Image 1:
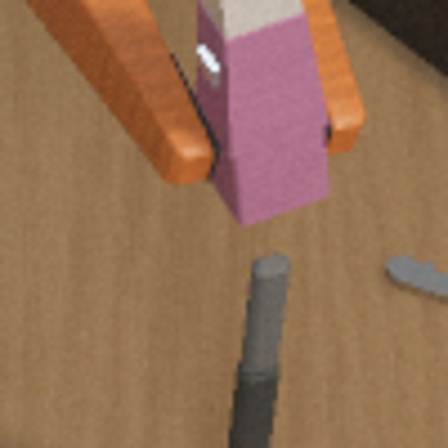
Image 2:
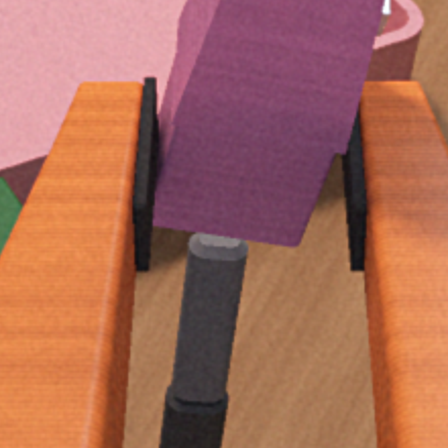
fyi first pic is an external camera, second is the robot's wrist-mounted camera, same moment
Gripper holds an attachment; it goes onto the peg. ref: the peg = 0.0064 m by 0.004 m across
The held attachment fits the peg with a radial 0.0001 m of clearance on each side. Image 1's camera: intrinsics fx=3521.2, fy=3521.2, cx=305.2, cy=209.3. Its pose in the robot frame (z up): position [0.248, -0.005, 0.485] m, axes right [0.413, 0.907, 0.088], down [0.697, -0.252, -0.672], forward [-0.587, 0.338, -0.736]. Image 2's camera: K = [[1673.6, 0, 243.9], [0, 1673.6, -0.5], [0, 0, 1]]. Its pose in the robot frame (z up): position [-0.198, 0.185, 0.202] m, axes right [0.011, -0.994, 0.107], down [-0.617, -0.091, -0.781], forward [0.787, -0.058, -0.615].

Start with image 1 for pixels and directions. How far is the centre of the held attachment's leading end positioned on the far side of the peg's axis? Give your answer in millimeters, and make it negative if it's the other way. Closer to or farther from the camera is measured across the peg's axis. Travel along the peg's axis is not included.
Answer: +4.2

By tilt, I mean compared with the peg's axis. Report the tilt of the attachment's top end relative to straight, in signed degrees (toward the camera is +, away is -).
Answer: -2°

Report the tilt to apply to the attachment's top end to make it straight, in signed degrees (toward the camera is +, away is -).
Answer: +2°
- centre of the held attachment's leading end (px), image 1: (269, 187)
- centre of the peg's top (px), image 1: (271, 261)
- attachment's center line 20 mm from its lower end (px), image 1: (259, 92)
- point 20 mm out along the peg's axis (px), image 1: (282, 174)
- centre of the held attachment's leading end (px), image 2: (225, 186)
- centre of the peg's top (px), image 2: (219, 239)
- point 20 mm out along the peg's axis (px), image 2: (239, 99)
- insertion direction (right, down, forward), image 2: [-0.11, 0.78, 0.61]
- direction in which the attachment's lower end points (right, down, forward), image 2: [-0.22, 0.69, 0.69]
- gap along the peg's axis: 12.4 mm
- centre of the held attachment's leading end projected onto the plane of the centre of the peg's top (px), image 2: (213, 270)
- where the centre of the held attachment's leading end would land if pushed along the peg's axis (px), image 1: (262, 239)

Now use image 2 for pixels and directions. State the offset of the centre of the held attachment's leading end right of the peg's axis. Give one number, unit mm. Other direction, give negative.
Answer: -0.2

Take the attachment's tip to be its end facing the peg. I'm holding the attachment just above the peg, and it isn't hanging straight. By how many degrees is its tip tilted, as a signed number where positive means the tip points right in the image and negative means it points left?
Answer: -7°

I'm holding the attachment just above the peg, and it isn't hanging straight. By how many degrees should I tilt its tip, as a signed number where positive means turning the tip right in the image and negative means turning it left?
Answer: 7°

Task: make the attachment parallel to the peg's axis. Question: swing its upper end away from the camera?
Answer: yes

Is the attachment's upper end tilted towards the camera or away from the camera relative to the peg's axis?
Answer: towards
